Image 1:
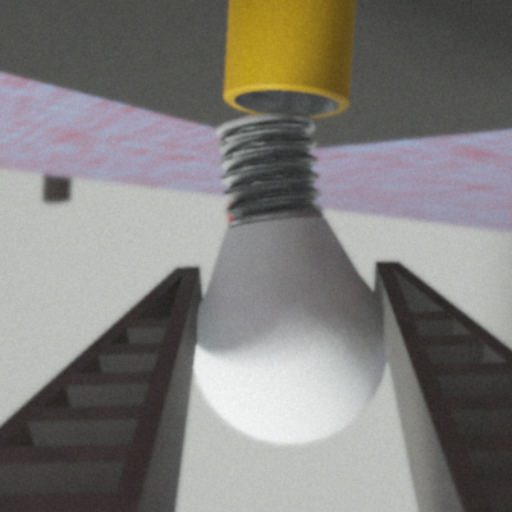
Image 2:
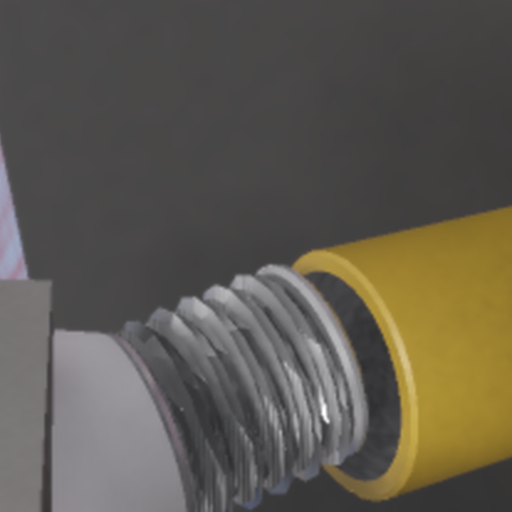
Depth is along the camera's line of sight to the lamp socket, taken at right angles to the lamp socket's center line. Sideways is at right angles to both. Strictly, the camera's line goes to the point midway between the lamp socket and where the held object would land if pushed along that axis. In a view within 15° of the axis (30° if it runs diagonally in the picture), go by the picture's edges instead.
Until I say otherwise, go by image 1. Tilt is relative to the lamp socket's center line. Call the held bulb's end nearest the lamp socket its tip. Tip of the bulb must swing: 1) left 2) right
2
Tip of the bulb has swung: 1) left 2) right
1
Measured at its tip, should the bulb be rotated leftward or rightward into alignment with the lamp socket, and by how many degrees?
Rightward, 10.0°
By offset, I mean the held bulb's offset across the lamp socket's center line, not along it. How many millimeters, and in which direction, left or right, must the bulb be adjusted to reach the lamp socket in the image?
3.5 mm, right
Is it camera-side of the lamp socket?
Yes.
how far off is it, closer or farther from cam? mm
closer, 0.8 mm
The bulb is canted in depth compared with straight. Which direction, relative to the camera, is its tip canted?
Away from the camera
